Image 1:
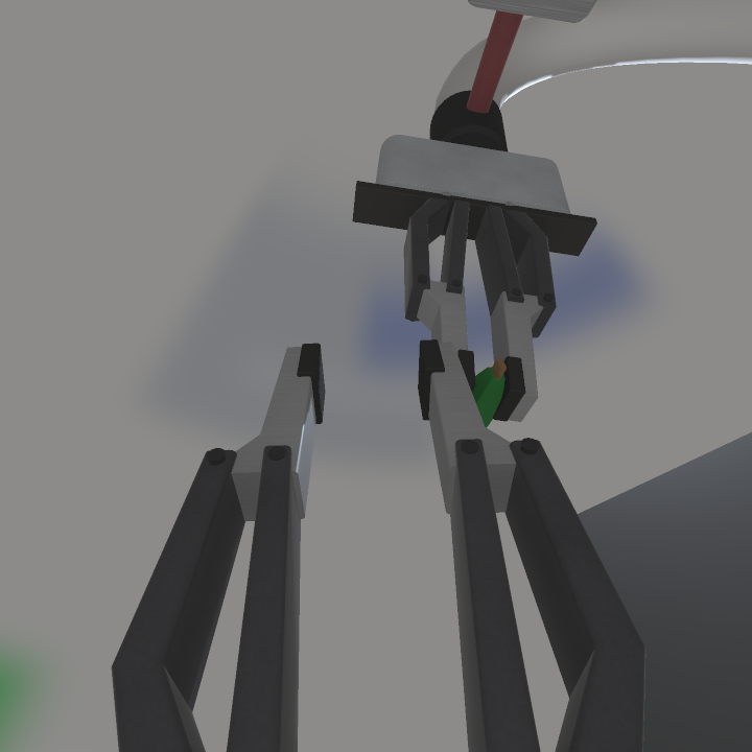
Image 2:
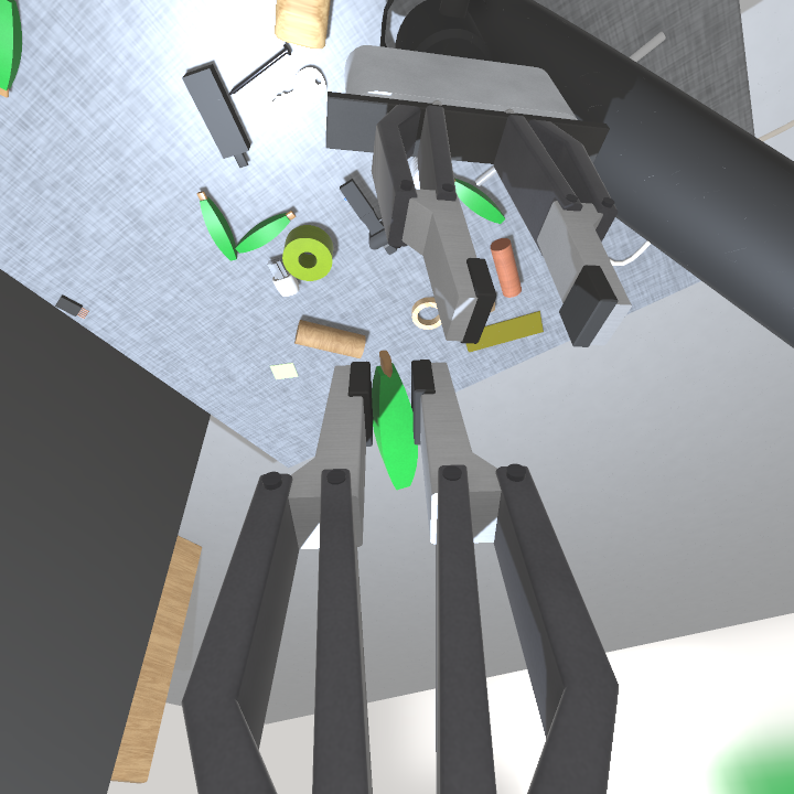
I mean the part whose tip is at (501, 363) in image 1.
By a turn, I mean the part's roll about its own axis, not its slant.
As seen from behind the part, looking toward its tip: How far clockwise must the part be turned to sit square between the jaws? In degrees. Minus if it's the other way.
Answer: -15
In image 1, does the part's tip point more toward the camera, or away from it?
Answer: Toward
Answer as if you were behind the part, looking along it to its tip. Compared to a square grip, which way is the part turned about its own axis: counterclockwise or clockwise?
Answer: Clockwise
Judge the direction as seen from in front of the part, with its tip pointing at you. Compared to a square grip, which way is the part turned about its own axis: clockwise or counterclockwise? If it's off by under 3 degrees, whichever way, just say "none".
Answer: Counterclockwise
